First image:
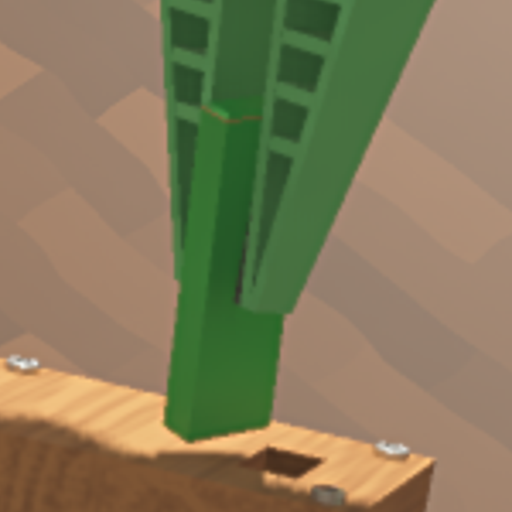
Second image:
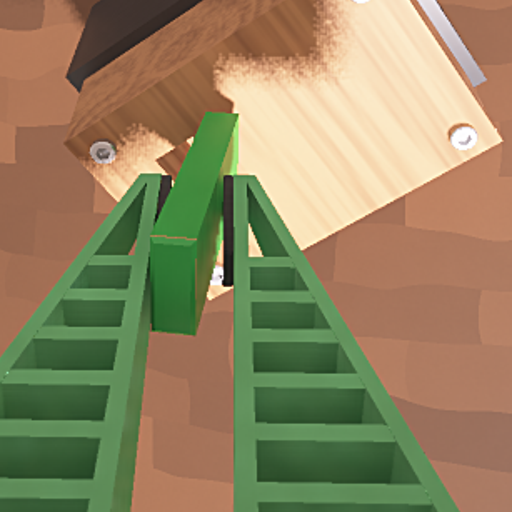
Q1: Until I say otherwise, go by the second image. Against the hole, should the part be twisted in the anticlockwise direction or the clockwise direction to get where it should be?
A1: anticlockwise
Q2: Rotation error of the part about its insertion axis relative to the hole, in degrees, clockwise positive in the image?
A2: +36
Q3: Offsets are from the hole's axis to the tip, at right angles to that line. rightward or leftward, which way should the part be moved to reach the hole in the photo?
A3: leftward
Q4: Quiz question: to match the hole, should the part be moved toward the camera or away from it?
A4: Away from it
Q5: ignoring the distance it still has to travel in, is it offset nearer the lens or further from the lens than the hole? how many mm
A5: nearer the lens, 9.6 mm
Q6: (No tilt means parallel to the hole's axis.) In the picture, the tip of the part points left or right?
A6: right
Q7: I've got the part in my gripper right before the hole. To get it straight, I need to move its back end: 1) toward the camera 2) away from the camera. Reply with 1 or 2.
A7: 2
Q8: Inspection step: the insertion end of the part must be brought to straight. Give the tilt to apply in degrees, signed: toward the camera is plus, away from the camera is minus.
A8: 10°
